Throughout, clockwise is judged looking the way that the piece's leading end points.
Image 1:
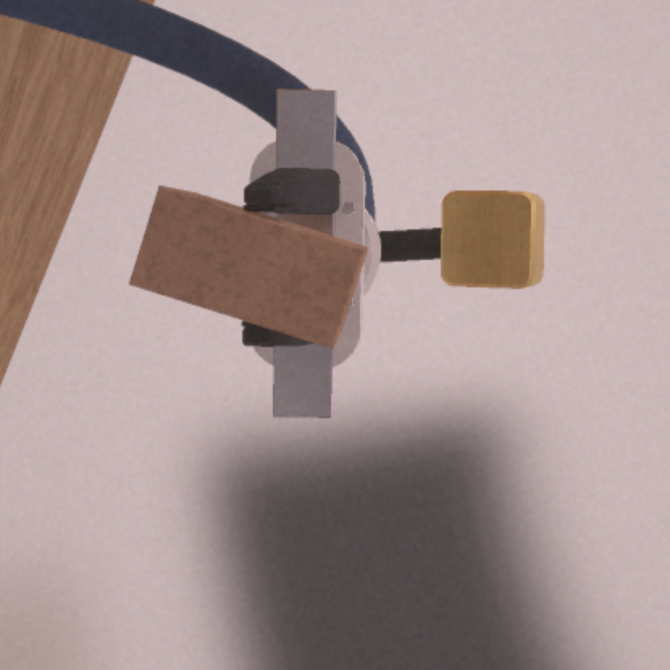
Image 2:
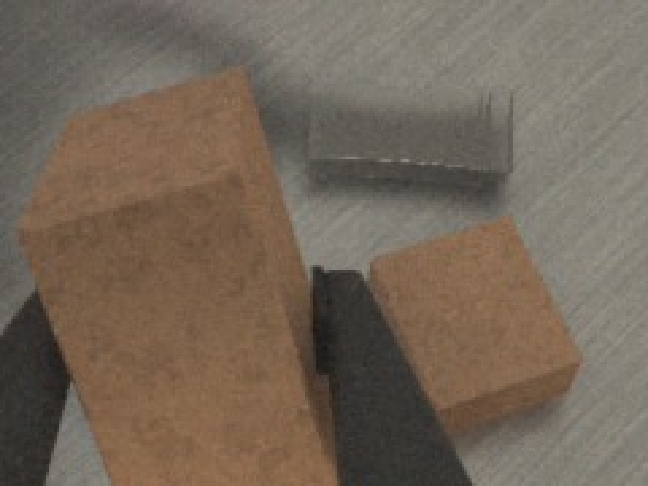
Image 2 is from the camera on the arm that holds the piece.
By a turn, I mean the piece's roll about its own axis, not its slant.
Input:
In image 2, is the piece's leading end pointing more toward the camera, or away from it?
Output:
away
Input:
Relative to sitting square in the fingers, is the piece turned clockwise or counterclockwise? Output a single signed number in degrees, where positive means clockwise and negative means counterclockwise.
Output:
-16.6
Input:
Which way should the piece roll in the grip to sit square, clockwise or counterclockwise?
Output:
clockwise
